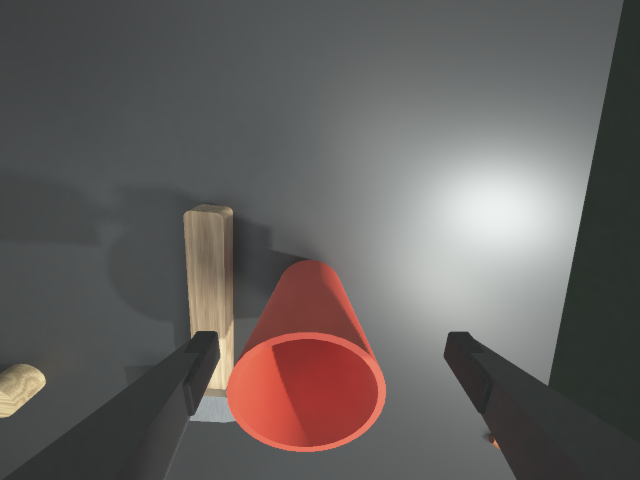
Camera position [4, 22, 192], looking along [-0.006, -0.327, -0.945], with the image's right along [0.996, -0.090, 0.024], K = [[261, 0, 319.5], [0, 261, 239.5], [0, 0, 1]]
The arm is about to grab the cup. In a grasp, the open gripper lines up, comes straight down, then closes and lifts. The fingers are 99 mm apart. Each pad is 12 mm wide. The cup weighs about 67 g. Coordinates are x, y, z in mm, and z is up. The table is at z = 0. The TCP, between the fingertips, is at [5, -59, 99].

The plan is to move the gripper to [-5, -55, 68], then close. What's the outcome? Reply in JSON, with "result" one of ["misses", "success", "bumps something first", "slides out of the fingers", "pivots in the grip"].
{"result": "slides out of the fingers"}

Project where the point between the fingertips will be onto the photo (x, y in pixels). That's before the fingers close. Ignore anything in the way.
[312, 300]

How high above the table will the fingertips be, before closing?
68 mm

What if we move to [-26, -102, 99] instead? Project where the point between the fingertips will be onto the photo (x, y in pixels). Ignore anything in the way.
[278, 420]

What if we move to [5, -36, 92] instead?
[328, 289]

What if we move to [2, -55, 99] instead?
[327, 336]

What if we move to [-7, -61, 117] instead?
[306, 384]

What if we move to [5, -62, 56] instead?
[328, 297]

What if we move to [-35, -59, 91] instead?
[247, 339]

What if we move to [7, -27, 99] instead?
[333, 277]

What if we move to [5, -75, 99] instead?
[337, 372]
